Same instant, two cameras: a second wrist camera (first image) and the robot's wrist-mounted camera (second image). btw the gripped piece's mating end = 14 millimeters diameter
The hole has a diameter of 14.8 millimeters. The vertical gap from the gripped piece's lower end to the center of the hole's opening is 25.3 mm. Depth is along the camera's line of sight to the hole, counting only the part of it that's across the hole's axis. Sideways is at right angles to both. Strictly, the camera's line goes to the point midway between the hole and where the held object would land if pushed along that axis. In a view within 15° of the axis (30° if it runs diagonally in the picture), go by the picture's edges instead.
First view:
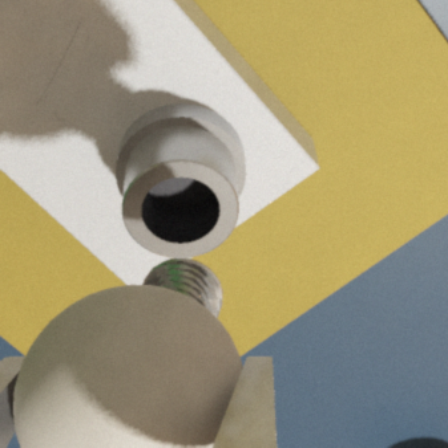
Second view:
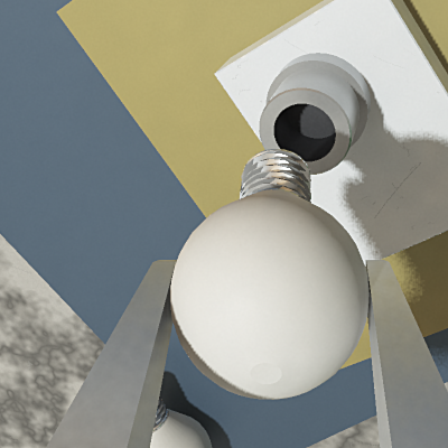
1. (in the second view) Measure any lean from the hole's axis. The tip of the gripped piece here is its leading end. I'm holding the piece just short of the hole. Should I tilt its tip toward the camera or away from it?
Away from the camera.
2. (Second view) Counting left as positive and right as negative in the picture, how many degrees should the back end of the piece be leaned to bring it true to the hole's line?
14°
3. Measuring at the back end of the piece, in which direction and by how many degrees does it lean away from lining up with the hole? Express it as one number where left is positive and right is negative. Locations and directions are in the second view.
-14°
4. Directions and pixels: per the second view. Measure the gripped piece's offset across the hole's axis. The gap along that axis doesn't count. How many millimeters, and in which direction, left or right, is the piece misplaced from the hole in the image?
1.1 mm, left
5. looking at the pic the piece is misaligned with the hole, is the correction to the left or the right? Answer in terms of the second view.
to the right
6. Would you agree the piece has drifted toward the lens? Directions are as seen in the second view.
Yes
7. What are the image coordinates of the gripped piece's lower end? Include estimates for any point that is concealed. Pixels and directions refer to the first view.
(184, 291)
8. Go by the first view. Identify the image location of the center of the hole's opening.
(181, 210)
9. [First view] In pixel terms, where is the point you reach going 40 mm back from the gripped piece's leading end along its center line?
(117, 428)
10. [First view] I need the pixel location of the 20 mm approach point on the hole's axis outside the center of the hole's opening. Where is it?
(180, 268)
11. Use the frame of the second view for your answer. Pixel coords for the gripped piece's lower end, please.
(276, 175)
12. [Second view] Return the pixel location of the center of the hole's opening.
(304, 133)
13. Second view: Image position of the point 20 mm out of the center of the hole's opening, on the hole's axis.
(285, 171)
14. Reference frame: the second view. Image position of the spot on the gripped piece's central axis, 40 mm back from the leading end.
(268, 330)
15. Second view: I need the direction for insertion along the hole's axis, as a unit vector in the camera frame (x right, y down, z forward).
[0.20, -0.36, 0.91]
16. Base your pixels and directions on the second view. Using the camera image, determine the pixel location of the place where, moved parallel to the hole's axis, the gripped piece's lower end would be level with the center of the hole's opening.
(302, 127)
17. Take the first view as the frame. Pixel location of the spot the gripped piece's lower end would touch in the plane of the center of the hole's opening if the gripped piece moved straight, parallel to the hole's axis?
(184, 217)
